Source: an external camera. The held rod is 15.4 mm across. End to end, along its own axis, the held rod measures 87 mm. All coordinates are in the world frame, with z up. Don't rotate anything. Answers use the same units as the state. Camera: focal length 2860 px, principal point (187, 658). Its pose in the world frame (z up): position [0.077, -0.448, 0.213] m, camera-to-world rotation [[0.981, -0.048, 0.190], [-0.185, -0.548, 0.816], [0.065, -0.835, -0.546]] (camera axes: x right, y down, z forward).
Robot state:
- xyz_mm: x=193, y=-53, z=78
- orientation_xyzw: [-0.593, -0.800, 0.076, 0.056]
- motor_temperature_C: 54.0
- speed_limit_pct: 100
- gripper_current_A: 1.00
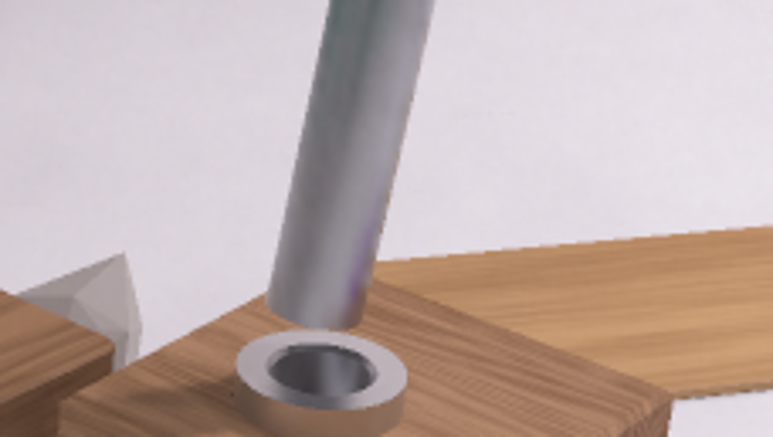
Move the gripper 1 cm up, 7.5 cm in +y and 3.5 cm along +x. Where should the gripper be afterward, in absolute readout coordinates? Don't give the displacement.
x=228, y=22, z=88
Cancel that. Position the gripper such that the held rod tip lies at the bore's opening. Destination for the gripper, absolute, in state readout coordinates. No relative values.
x=194, y=-56, z=69
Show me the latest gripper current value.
1.00 A
